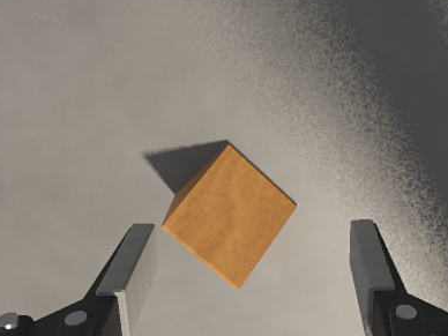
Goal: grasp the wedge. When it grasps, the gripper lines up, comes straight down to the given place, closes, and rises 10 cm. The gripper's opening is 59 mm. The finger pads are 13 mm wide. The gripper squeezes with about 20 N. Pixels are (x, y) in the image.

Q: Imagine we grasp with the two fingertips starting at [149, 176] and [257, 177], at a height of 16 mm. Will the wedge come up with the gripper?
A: No
